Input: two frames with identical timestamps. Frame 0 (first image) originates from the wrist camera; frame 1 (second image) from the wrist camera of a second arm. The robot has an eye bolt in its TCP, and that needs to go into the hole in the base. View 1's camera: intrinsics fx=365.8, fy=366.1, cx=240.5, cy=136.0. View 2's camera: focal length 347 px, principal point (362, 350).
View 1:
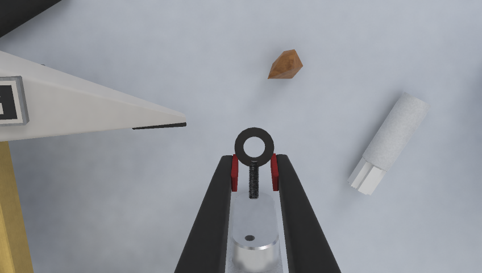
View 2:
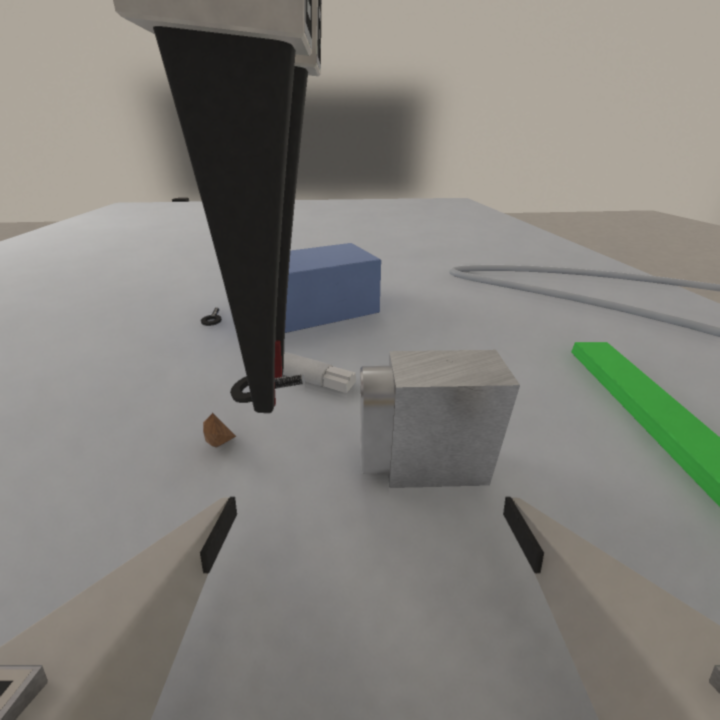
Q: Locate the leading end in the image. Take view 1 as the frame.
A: (253, 198)
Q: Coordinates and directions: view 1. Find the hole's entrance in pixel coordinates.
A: (249, 238)
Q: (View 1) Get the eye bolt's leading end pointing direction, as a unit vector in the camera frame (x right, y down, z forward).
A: [-0.01, 0.99, 0.12]
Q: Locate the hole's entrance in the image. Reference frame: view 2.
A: (360, 390)
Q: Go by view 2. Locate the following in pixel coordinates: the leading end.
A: (303, 378)
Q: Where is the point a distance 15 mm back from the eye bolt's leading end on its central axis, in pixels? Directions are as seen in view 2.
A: (264, 385)
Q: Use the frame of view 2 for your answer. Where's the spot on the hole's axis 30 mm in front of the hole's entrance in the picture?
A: (279, 391)
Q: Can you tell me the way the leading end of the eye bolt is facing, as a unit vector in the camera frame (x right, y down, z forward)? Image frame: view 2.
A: [0.98, -0.17, -0.09]
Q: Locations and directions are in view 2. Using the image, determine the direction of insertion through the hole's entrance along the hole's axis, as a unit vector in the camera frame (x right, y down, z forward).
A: [1.00, -0.01, 0.03]
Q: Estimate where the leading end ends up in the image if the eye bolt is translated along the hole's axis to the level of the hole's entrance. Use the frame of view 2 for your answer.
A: (360, 378)
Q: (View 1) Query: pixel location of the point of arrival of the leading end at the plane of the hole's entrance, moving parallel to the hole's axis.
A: (254, 244)
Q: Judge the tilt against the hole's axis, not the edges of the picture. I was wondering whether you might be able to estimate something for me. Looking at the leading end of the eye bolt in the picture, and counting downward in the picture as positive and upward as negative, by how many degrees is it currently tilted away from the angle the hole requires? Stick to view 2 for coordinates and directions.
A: -8°
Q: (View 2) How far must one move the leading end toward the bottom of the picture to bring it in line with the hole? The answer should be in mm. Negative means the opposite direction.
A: 4.5
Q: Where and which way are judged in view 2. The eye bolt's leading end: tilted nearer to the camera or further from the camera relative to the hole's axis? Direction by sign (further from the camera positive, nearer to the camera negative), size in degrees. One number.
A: -8
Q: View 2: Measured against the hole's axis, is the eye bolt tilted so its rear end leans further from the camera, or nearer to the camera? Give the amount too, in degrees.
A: 8° further
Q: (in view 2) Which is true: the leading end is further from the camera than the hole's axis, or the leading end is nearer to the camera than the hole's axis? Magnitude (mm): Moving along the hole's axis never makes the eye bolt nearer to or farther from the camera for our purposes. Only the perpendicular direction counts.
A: 1.2 mm nearer
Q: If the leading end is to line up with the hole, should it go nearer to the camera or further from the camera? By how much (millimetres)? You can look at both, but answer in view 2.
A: 1.2 mm further
